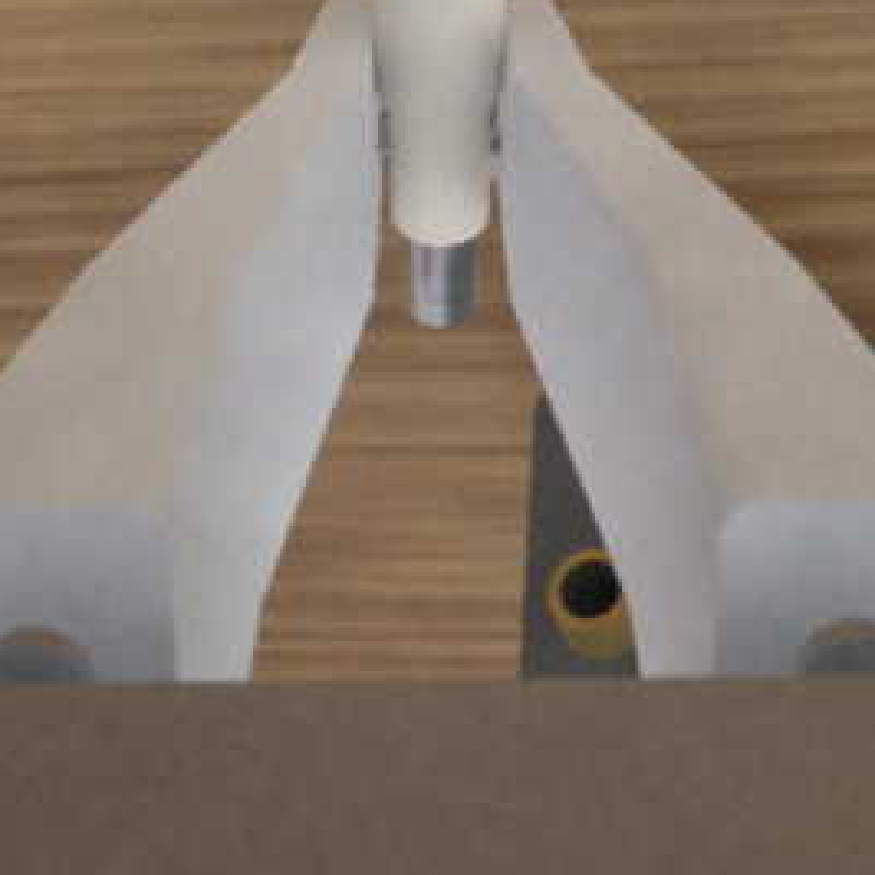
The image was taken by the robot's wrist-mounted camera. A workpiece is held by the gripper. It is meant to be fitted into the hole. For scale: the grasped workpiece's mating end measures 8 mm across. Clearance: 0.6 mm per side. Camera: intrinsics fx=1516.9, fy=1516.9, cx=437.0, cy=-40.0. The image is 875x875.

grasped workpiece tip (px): (441, 301)
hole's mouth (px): (590, 588)
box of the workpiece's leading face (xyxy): [406, 274, 476, 328]
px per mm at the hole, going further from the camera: 6.3
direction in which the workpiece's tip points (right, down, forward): [0.01, 0.81, 0.58]
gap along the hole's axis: 6.75 cm
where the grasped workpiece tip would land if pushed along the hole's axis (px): (602, 631)
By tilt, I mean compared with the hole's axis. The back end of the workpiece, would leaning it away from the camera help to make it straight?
Yes
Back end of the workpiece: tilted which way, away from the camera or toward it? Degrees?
Toward the camera, 8°
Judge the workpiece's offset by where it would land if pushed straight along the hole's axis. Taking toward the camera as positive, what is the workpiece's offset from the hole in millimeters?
6.7 mm
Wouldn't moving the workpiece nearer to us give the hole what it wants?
No
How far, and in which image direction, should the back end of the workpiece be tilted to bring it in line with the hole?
17° to the left
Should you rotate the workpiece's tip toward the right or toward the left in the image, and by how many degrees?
Toward the right, 17°
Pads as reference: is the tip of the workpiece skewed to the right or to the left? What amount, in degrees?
0°
